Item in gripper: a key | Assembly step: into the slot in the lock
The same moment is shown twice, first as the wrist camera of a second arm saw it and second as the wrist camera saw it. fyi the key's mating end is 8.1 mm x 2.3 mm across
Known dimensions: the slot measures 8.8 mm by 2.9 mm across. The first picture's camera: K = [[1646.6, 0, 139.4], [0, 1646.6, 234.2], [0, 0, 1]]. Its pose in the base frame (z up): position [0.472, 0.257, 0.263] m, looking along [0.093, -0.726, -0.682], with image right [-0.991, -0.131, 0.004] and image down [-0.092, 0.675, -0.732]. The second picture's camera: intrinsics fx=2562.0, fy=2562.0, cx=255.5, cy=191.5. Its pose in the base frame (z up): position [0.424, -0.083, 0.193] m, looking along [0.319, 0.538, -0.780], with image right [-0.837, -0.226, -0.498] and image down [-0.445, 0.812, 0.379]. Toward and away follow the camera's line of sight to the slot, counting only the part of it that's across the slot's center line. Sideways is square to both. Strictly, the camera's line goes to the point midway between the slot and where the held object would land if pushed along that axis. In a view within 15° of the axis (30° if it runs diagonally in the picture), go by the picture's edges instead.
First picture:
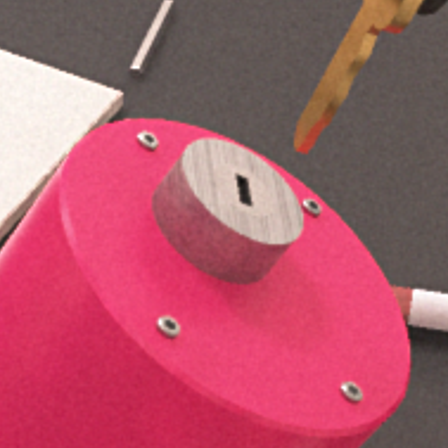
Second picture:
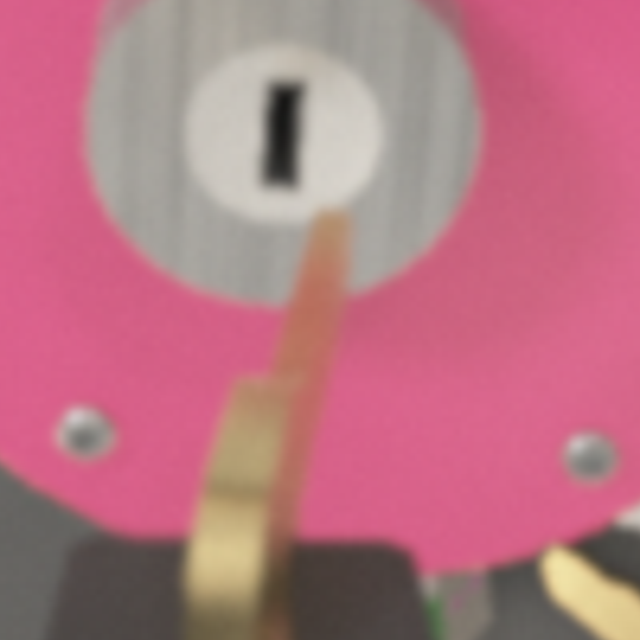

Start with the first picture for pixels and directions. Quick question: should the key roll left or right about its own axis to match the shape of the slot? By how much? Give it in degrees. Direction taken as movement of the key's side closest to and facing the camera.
Left, 2 deg
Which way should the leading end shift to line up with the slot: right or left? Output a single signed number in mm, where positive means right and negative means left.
-3.4
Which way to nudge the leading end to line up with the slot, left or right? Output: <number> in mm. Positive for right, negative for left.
-3.4
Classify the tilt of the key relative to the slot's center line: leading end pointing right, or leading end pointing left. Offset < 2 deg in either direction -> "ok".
Right
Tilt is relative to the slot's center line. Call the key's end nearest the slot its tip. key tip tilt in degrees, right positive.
8
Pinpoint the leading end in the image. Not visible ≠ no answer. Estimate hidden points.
[299, 148]
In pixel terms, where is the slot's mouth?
[243, 190]
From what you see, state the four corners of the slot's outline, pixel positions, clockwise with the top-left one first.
[235, 173], [247, 178], [252, 207], [240, 202]
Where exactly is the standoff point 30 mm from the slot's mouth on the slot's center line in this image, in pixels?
[329, 83]
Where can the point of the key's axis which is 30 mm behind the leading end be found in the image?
[369, 24]
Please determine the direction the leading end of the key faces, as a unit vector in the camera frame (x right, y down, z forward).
[-0.37, 0.73, 0.58]
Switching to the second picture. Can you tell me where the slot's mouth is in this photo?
[282, 135]
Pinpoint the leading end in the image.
[336, 245]
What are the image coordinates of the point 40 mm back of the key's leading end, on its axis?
[252, 570]
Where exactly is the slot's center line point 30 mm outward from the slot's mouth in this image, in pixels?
[286, 353]
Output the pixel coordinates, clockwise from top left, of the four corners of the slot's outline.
[265, 78], [306, 80], [299, 190], [258, 188]
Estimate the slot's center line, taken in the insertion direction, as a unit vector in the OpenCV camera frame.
[0.00, -0.47, 0.89]
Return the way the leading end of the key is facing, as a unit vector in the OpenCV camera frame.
[0.14, -0.41, 0.90]
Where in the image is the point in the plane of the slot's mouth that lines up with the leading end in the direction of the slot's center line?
[330, 147]
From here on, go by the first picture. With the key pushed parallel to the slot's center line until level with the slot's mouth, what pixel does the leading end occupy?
[259, 198]
